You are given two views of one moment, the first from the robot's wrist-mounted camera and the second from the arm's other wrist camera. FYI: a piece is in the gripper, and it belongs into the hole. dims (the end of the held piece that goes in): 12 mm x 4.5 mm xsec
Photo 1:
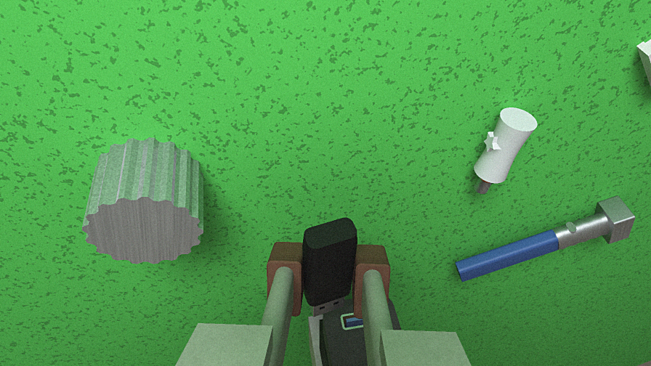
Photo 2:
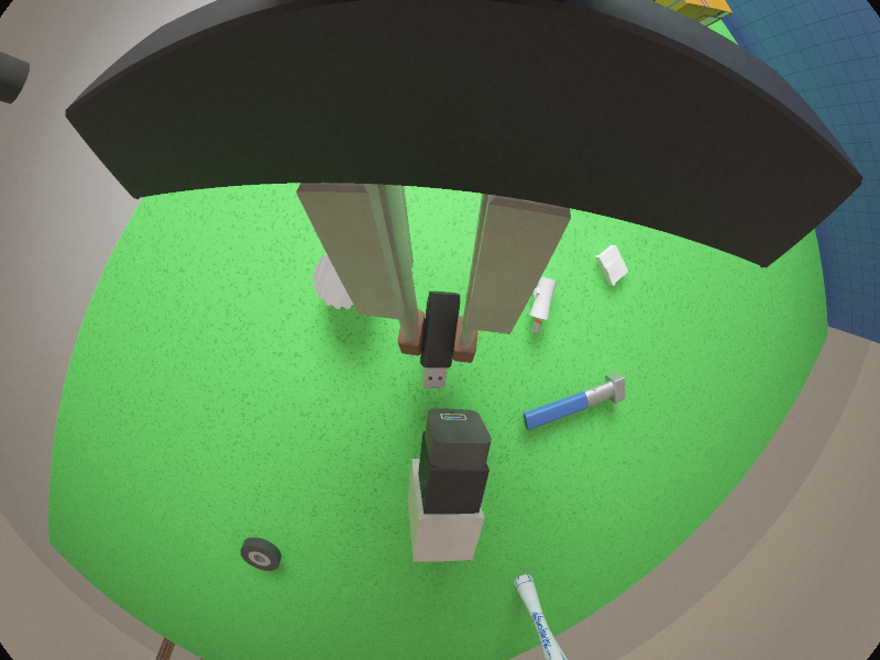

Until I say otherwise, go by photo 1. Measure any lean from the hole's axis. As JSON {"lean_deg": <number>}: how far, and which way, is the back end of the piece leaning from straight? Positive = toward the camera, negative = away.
{"lean_deg": 2}

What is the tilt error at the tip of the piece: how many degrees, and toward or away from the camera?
2° away from the camera

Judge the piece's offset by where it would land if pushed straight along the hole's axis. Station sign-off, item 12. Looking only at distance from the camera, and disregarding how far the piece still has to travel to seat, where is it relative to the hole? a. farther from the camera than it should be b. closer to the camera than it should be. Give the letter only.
b

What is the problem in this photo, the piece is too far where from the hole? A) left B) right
A

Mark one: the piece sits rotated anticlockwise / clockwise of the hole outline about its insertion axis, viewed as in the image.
anticlockwise

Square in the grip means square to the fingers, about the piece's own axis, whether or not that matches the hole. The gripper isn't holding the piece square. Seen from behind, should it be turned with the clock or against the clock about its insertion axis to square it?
It should be turned with the clock.

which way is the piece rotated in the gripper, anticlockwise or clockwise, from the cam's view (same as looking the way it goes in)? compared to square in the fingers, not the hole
anticlockwise
